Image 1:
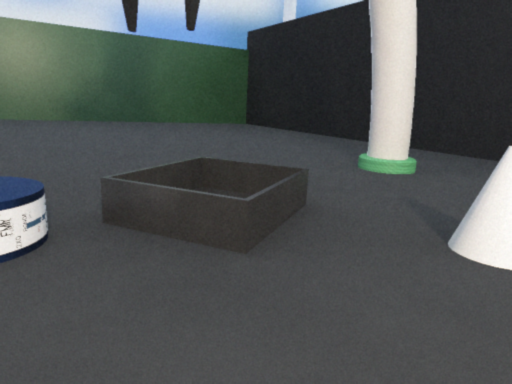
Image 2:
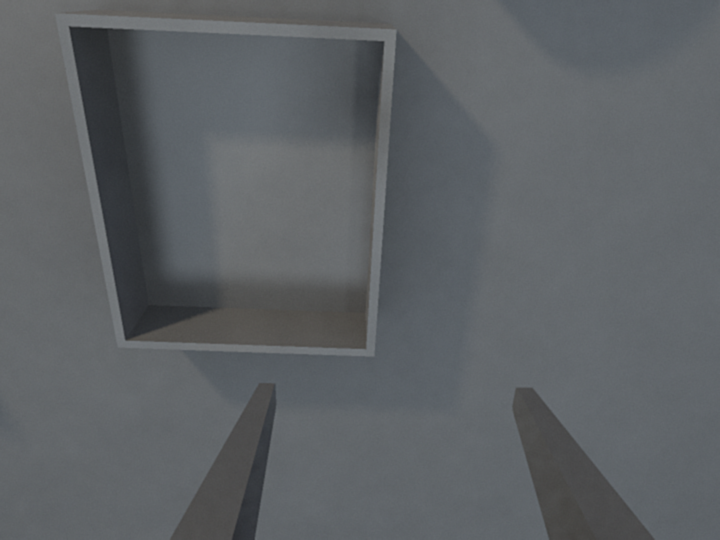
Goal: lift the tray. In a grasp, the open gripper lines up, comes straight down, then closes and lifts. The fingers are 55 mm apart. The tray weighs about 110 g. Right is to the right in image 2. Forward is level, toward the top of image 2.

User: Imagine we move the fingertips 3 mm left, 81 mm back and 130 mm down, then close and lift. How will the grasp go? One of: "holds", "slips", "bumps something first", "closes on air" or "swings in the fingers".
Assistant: closes on air

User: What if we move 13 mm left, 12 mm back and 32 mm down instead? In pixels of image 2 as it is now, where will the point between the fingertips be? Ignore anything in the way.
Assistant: [342, 355]

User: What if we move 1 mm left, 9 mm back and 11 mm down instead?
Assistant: [387, 395]

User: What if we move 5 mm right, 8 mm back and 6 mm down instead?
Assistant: [412, 404]

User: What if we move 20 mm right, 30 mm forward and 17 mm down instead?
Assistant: [481, 247]
